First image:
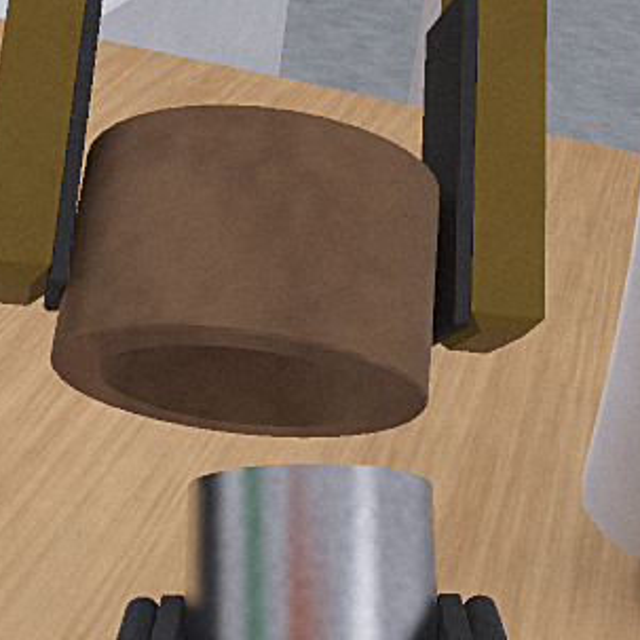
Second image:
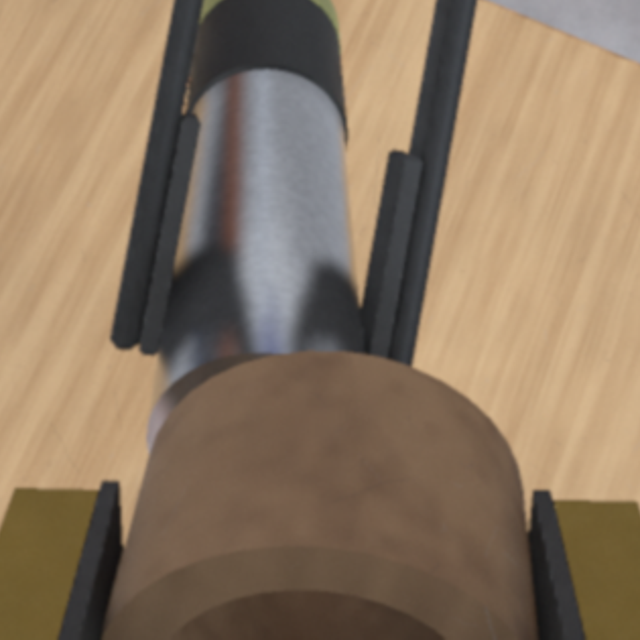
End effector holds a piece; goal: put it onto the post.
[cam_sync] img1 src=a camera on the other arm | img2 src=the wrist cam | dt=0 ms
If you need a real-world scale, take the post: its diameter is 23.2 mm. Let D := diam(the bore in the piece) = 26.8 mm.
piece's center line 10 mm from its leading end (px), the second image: (326, 583)
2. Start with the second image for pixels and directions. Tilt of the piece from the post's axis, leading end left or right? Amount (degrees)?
6.1° right
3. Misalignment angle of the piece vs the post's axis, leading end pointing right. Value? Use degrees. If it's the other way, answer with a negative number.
6.1
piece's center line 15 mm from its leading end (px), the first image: (255, 241)
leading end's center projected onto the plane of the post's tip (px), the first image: (237, 482)
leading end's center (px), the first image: (238, 388)
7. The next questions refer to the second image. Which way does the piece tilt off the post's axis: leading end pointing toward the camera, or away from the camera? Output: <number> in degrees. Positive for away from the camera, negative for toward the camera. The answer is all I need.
-0.1
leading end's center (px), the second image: (333, 494)
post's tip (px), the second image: (259, 439)
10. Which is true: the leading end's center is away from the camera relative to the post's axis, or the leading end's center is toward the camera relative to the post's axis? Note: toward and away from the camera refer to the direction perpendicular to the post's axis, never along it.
toward
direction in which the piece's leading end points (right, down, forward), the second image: [0.07, -0.45, 0.89]
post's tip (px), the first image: (310, 488)
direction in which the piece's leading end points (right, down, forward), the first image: [-0.10, 0.87, -0.48]
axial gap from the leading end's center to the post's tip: 9 mm
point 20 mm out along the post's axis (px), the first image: (308, 283)
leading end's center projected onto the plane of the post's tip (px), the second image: (330, 427)
